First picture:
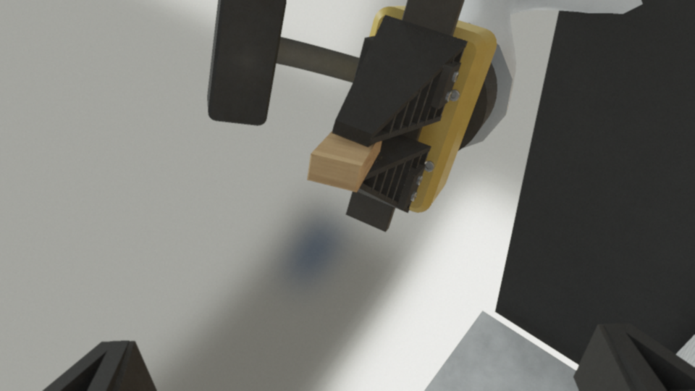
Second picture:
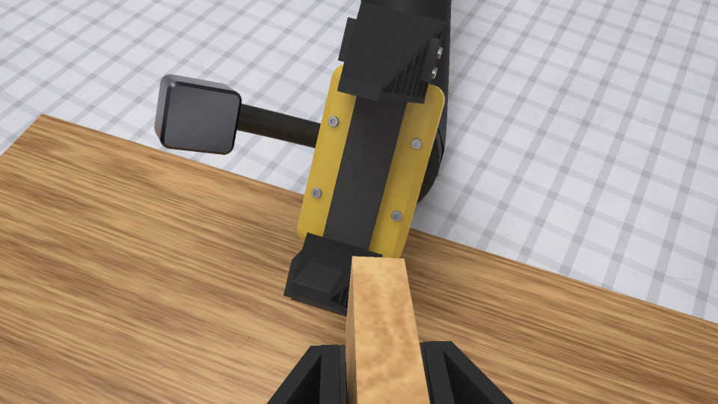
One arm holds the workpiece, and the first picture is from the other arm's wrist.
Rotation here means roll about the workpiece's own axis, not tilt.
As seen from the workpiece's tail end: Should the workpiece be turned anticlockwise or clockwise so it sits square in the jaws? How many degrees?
5.3 degrees anticlockwise
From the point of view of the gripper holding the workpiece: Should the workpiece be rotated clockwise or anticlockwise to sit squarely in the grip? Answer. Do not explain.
anticlockwise
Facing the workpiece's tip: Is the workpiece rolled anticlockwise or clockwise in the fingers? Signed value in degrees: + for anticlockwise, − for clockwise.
+5.3
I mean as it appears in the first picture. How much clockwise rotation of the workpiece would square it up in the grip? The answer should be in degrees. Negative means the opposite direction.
+5.3
